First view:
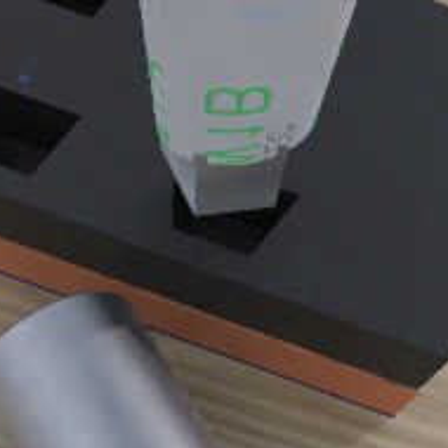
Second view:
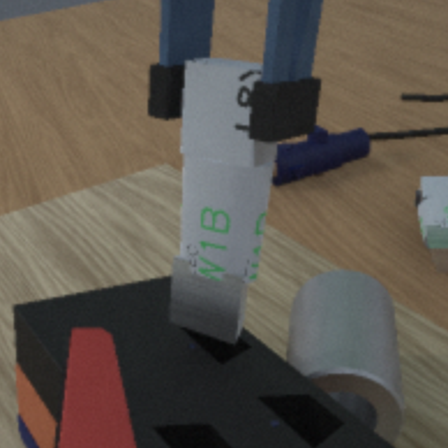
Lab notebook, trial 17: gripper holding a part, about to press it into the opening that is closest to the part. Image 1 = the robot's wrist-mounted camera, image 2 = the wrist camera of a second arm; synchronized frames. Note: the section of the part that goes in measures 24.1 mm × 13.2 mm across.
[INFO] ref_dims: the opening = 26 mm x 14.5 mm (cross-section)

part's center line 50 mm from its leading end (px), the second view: (226,167)
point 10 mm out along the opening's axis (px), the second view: (221,312)
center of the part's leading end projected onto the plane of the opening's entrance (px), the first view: (229,193)
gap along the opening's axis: 5.8 mm
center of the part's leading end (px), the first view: (230,177)
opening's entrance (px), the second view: (219,340)
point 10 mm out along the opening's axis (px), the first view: (225,179)
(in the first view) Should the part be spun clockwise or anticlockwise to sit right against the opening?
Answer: clockwise
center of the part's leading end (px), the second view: (212,326)
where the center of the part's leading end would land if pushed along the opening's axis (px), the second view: (211,342)
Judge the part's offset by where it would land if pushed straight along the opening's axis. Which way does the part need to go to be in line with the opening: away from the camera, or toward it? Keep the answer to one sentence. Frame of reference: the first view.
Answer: It needs to go toward the camera.
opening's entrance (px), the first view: (224,207)
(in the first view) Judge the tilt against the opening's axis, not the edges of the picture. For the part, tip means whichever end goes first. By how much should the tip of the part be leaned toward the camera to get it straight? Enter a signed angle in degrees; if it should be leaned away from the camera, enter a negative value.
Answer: 2.0°
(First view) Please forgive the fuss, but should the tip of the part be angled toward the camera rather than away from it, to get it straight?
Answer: Yes
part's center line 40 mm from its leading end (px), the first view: (246,29)
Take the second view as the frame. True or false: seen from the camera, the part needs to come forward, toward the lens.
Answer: False
